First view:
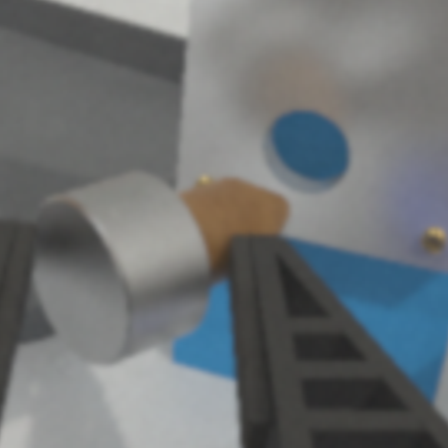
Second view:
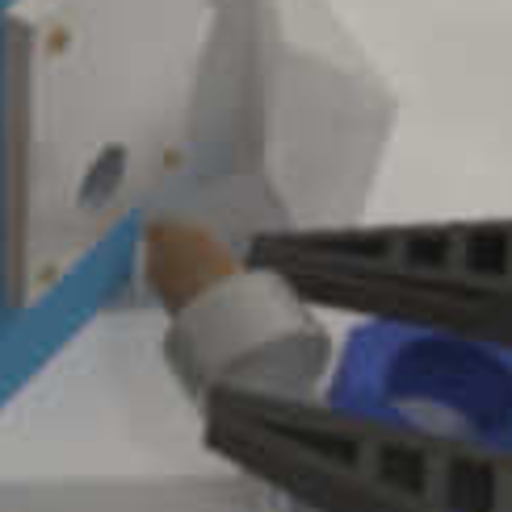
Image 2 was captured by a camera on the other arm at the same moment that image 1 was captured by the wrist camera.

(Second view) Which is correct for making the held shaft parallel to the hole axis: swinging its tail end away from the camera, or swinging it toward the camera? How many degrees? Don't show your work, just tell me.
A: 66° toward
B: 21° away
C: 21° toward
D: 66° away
B
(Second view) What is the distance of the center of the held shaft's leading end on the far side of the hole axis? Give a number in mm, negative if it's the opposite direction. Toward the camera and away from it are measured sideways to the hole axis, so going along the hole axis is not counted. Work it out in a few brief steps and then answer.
The second view: tip at (158, 227), hole at (102, 180)
The first view: tip at (281, 207), hole at (306, 152)
Let g be the gap along the axis, d the offset away from the second view's camera, and s the offset downward in the second view
s ≈ 2.6 mm
In the second view it looks 12.5 mm out along the axis: 0.92 g + 0.39 d = 12.5
In the first view it looks 1.3 mm across the axis (right is positive): 0.91 d - 0.42 s = 1.3
Solving: g = 12.5 mm, d = 2.6 mm
Answer: +2.6
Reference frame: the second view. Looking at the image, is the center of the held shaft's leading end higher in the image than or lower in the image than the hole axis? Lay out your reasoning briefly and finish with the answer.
Tip at (158, 227), hole at (102, 180)
Gap along the axis ≈ 12.5 mm
Pushed straight in, it lands at (100, 196)
Its miss has a component of 15.1 px down in the image
Scale that way ≈ 5.69 px/mm
Offset = 15.1 / 5.69 = 2.7 mm
Answer: Lower
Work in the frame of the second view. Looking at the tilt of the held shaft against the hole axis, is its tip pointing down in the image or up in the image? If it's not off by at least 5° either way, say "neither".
Up
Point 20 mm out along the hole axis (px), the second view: (198, 230)
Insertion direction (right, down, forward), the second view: [-0.77, -0.49, 0.41]
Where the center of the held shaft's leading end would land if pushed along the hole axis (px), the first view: (302, 173)
